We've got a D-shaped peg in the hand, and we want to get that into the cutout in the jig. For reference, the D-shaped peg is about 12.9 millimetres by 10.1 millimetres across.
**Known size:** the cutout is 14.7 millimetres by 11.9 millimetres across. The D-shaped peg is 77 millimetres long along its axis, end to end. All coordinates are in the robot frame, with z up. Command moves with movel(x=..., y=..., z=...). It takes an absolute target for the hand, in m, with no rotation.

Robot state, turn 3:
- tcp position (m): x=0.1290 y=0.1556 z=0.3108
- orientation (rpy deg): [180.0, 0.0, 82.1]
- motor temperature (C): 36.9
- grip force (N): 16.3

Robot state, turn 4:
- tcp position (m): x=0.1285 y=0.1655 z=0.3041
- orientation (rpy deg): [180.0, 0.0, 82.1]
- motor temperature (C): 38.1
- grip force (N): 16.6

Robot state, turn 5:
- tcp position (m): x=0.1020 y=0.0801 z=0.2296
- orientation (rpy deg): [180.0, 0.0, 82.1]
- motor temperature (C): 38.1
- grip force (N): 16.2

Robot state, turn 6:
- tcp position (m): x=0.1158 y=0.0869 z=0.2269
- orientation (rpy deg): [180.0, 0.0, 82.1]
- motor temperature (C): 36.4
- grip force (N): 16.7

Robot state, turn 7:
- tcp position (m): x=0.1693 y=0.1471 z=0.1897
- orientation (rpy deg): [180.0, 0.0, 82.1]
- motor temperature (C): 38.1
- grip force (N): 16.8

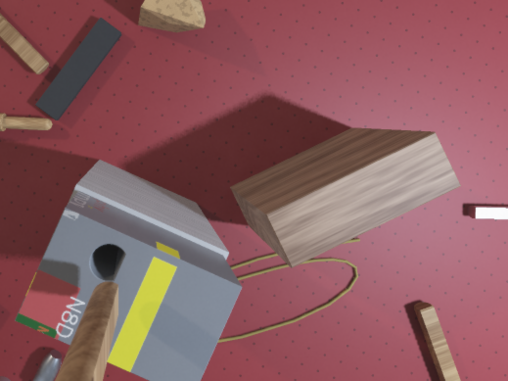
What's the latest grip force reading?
16.8 N
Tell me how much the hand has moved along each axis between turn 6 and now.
x=0.0535 y=0.0602 z=-0.0372
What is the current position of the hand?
x=0.1693 y=0.1471 z=0.1897
